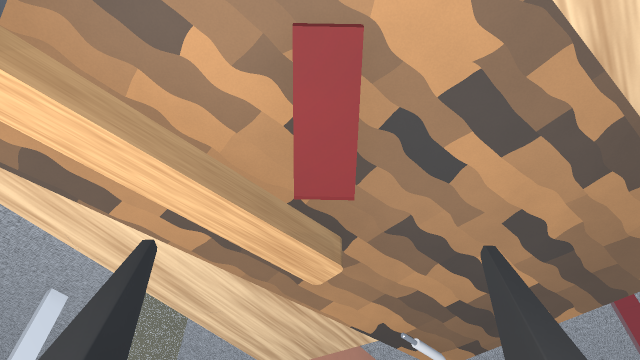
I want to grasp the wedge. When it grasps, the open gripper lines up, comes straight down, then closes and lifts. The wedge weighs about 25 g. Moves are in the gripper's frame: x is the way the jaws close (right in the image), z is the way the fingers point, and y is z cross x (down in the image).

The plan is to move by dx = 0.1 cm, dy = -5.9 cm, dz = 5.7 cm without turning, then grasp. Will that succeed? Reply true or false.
false
